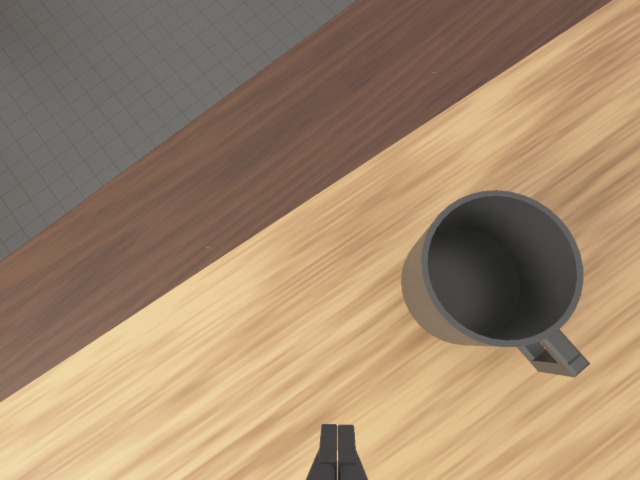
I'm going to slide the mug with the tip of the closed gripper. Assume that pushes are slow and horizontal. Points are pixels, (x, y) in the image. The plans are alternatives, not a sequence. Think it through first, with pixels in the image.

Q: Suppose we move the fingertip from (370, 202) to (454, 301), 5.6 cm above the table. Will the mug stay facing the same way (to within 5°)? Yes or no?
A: Center of mass: (481, 284)
Looking along the push, its line passes 2.7 cm right of the center of mass.
Pushing on the right turns it counterclockwise.
Answer: No

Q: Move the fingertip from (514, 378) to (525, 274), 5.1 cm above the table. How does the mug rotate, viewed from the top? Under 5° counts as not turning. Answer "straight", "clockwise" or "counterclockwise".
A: Center of mass: (481, 284)
Looking along the push, its line passes 2.0 cm right of the center of mass.
Pushing on the right turns it counterclockwise.
Answer: counterclockwise

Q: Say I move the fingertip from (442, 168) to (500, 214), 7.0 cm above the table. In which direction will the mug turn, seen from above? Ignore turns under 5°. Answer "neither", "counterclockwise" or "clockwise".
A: Center of mass: (481, 284)
Looking along the push, its line passes 2.8 cm left of the center of mass.
Pushing on the left turns it clockwise.
Answer: clockwise
